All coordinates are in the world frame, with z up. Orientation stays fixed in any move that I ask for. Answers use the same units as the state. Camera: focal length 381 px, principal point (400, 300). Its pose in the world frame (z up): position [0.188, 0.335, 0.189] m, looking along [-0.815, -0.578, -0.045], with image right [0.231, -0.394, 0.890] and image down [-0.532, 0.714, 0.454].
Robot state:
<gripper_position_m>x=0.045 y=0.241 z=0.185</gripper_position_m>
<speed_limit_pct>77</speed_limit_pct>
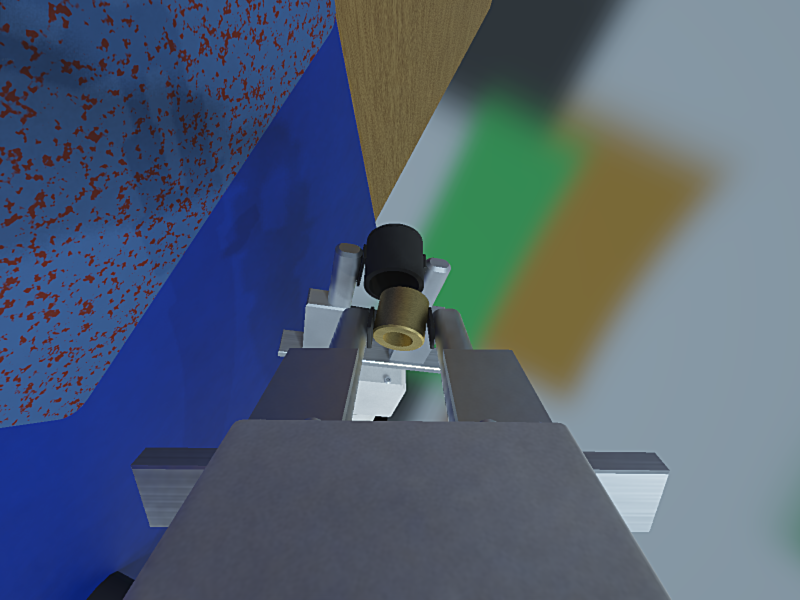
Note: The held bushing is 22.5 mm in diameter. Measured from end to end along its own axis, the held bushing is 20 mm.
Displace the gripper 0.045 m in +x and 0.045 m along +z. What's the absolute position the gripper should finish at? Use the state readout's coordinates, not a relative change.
x=0.090 y=0.241 z=0.230
